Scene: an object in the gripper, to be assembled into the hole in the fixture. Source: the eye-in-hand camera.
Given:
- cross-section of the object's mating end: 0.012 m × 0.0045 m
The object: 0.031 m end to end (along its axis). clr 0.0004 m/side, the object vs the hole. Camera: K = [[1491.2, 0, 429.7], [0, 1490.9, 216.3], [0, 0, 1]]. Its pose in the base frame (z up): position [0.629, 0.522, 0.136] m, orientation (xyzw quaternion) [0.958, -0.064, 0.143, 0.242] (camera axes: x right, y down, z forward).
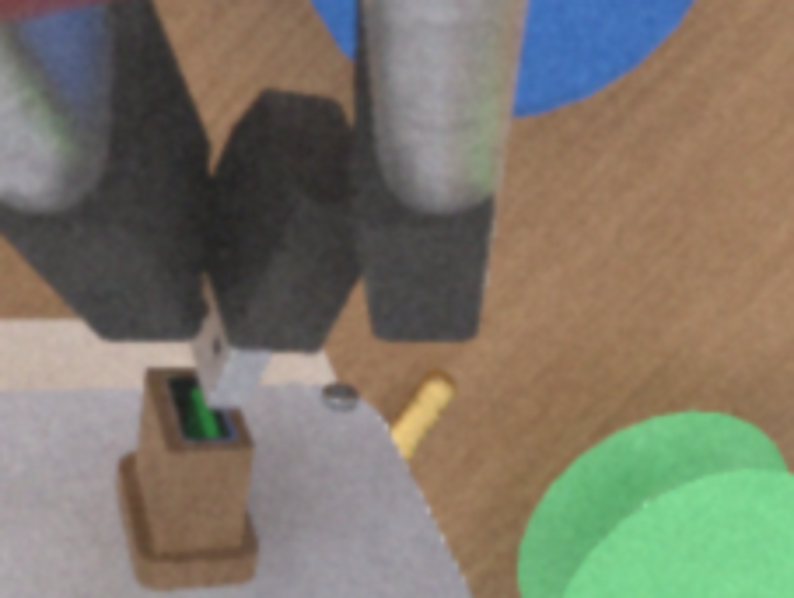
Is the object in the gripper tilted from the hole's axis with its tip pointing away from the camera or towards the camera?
away
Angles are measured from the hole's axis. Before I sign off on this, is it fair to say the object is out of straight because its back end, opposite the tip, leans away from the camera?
No
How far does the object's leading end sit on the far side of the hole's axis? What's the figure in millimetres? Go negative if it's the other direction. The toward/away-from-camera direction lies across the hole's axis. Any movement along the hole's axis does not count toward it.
-4.1
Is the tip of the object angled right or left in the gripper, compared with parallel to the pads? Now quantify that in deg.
left, 24°
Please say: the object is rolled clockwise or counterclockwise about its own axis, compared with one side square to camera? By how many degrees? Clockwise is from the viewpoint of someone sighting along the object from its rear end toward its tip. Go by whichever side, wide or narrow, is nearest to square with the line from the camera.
counterclockwise, 32°
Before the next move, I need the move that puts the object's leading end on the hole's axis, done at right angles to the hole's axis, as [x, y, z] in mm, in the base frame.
[-0.1, 0.0, -4.2]
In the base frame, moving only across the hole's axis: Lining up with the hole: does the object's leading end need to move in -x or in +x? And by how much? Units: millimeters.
-x, 0.1 mm
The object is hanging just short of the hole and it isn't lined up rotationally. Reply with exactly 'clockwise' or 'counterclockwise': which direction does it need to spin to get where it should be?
clockwise
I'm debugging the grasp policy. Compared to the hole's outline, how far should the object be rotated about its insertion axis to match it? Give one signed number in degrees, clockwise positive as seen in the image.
6°
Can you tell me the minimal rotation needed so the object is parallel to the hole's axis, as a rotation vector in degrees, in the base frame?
[-16, 4, 10]
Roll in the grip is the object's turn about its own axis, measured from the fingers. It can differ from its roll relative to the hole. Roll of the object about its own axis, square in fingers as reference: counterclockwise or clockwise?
counterclockwise
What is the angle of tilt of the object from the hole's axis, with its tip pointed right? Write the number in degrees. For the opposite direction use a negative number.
-14
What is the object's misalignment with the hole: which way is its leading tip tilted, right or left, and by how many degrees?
Left, 14 degrees
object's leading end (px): [213, 365]
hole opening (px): [198, 407]
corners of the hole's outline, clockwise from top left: [165, 377], [211, 376], [232, 439], [184, 440]
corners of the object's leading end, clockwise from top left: [182, 322], [220, 325], [245, 409], [205, 408]
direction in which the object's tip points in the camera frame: [-0.41, 0.72, 0.56]
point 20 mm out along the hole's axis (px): [217, 247]
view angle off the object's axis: 47°
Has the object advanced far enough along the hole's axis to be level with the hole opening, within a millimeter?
no
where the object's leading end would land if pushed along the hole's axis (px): [205, 428]
